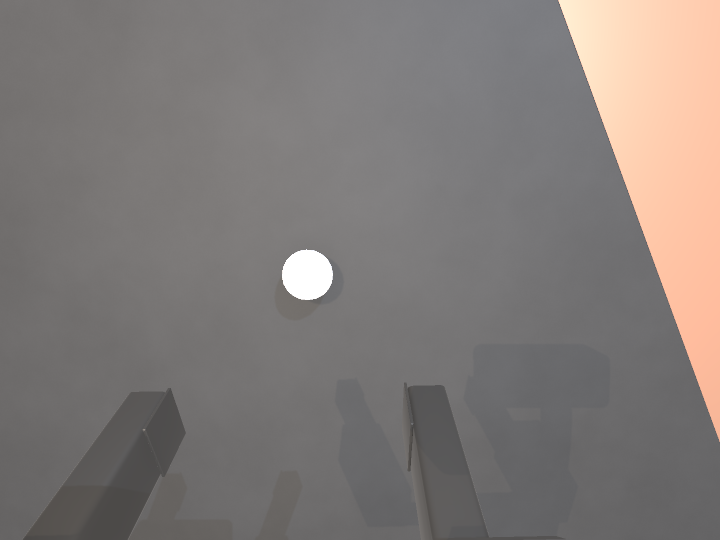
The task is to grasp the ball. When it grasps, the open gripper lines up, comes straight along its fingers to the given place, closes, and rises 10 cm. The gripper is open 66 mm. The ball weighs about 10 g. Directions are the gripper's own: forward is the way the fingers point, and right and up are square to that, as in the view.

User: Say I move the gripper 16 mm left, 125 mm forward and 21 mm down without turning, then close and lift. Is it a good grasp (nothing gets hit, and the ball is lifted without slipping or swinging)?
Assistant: Yes

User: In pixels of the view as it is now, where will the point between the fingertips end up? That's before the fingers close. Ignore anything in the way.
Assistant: [300, 275]

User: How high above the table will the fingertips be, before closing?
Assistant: 20 mm

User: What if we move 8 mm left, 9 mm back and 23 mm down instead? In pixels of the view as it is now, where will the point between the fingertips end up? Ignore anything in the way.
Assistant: [268, 488]

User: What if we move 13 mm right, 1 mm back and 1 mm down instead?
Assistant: [333, 412]

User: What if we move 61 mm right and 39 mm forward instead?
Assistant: [462, 325]
